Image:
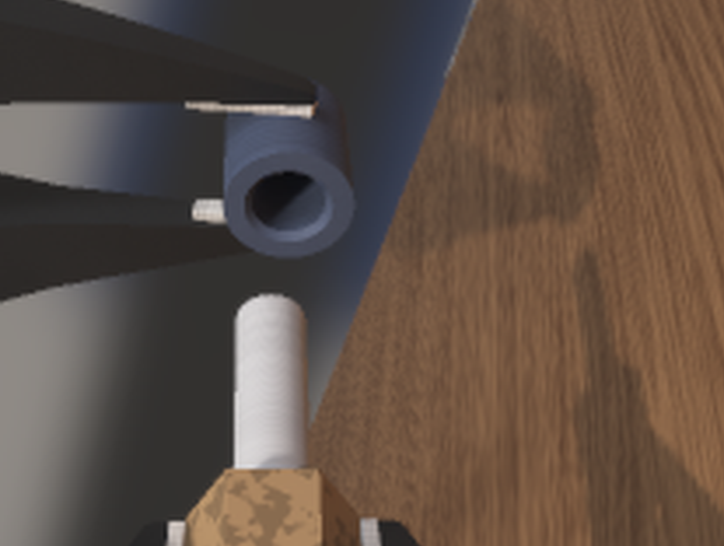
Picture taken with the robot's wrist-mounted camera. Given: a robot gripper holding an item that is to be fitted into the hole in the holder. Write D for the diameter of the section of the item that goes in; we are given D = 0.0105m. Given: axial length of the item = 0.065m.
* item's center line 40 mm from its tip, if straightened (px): [273, 523]
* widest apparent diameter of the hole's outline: 74 px
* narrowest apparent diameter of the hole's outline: 59 px
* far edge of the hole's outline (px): [289, 235]
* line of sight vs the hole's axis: 36 degrees
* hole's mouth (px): [288, 206]
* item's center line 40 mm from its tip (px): [273, 523]
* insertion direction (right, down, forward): [0.00, -0.74, 0.67]
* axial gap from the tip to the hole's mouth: 27.2 mm
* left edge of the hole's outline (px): [251, 207]
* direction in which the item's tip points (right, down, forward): [0.00, -0.74, 0.67]
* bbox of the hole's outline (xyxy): [251, 176, 325, 235]
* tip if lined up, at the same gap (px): [292, 312]
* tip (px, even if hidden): [270, 316]
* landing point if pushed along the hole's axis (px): [269, 210]
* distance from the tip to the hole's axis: 3.3 mm
